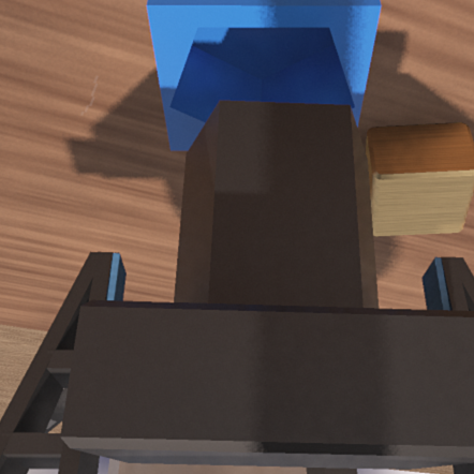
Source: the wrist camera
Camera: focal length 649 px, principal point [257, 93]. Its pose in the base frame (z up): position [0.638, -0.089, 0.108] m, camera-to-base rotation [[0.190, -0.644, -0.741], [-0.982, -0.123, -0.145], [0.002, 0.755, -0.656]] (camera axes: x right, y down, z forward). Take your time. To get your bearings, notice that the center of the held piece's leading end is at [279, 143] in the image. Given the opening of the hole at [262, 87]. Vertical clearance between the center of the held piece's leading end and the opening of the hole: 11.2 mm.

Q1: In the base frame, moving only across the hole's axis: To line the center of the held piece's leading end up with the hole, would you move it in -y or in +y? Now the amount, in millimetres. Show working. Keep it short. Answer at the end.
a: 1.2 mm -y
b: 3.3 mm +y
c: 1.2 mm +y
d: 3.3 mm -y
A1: Move right ≈ -2.8 mm, along [0.22, -0.98, 0.00]
Move away from the camera ≈ -2.6 mm, along [-0.98, -0.22, 0.00]
y: -2.8 × -0.98 + -2.6 × -0.22 = 3.3 mm
So: b

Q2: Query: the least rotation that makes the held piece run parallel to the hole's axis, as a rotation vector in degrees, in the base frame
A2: [-1, 10, 0]

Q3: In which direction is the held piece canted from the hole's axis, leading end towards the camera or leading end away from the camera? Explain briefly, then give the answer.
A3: Leading end at [279, 143]
30 mm back along its center line: [278, 316]
If it were straight, that would be at [283, 305]
The difference has a component of 13.3 px away from the camera
At about 2.65 px/mm, that's 13.3 / 2.65 = 5.0 mm
Its rear end leans asin(5.0 / 30) = 10° that way, so its leading end points towards the camera
So: Towards

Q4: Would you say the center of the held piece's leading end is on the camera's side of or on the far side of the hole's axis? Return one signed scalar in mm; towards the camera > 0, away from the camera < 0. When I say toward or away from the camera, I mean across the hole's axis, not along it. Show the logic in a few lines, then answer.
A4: Leading end at [279, 143], hole at [262, 87]
Gap along the axis ≈ 11.2 mm
Pushed straight in, it lands at [277, 96]
Its miss has a component of 9.0 px away from the camera
Scale that way ≈ 3.48 px/mm
Offset = 9.0 / 3.48 = 2.6 mm
So: -2.6

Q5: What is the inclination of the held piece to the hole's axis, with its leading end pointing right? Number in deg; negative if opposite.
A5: 1

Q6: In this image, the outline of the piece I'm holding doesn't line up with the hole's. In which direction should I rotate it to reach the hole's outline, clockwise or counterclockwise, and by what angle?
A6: Counterclockwise, 2°.

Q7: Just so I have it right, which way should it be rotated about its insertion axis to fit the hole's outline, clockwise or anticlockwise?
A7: Anticlockwise

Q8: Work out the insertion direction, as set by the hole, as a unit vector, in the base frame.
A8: [0.00, 0.00, -1.00]
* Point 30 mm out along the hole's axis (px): [264, 229]
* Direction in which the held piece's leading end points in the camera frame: [0.02, -0.85, 0.52]
